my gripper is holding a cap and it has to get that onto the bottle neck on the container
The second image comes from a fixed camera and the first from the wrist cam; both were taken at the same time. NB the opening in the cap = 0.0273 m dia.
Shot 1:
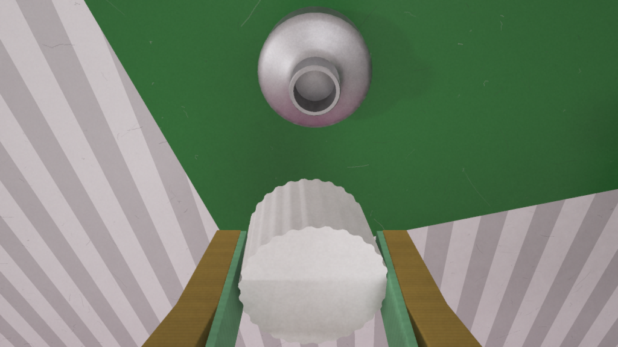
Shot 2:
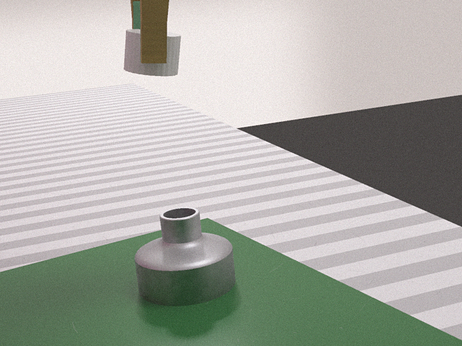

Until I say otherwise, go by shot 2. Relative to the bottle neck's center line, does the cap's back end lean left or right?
right
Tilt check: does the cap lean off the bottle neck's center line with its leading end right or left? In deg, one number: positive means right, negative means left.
-11
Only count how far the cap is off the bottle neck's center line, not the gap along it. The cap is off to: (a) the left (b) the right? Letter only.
a
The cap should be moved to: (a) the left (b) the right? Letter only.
b
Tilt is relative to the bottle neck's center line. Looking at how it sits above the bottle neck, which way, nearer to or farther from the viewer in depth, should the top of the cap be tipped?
Away from the viewer
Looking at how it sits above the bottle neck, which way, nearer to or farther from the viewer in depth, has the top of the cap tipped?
Toward the viewer
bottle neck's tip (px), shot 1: [314, 91]
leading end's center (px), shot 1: [307, 231]
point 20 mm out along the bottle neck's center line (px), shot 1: [314, 107]
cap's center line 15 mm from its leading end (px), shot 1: [311, 265]
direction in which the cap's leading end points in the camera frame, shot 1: [-0.07, -0.40, 0.91]
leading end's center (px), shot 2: [150, 71]
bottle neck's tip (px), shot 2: [179, 213]
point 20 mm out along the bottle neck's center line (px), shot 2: [176, 183]
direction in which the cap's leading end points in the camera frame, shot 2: [-0.11, 0.95, 0.28]
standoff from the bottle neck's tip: 92 mm
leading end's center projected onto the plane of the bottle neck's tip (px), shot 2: [167, 214]
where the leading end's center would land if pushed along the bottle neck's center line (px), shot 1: [311, 106]
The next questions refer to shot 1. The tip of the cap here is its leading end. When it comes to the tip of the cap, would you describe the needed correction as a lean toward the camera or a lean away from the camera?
Toward
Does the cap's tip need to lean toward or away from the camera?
It needs to lean toward the camera.
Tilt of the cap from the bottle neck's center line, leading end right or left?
left
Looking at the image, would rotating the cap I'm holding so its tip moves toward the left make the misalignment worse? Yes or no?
Yes
